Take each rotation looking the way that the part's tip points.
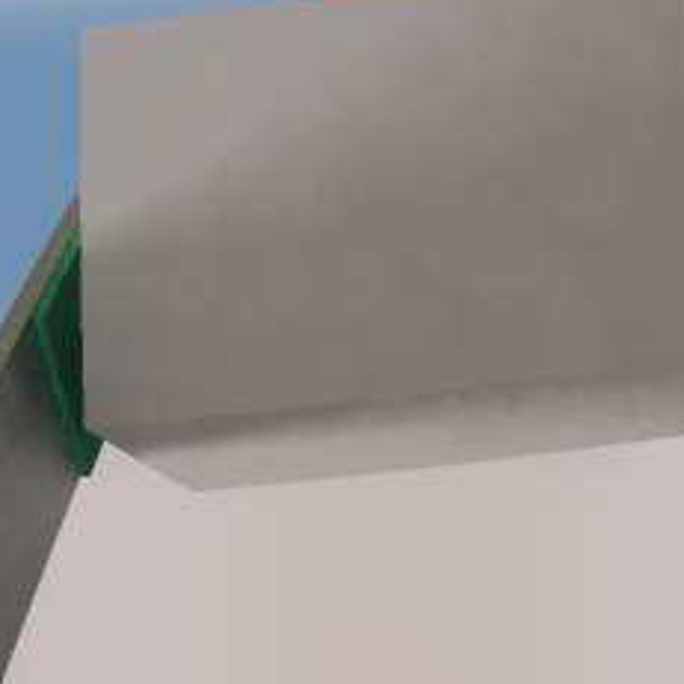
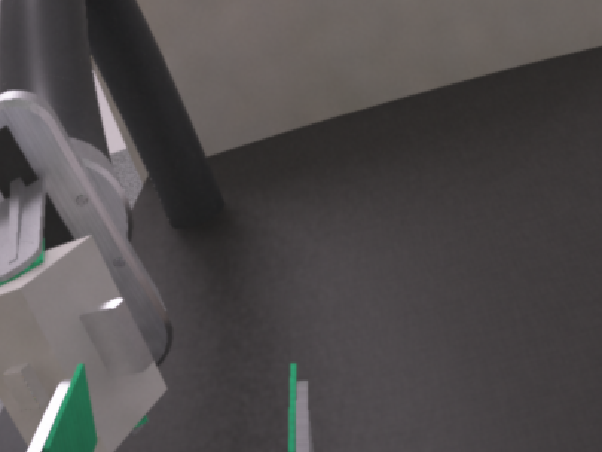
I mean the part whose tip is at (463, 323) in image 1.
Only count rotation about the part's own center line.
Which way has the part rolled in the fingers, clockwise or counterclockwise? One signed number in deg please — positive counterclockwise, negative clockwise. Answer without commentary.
7.8
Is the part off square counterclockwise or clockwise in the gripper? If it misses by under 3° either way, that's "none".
counterclockwise
